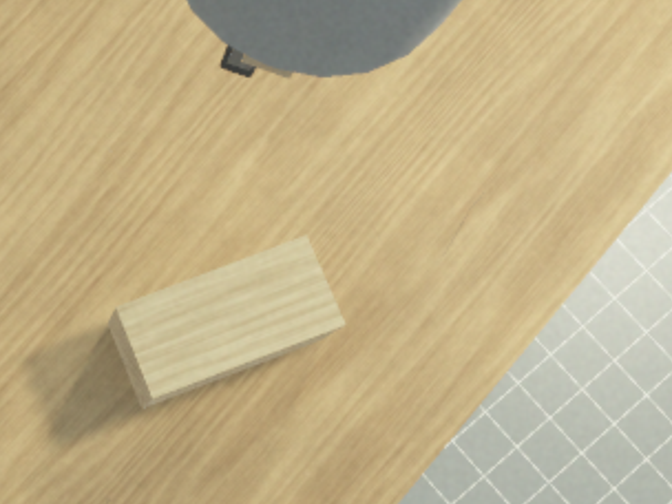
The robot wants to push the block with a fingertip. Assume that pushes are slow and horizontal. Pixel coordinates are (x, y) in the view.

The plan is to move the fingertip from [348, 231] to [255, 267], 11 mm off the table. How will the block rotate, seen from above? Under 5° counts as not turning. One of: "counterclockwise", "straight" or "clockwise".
counterclockwise
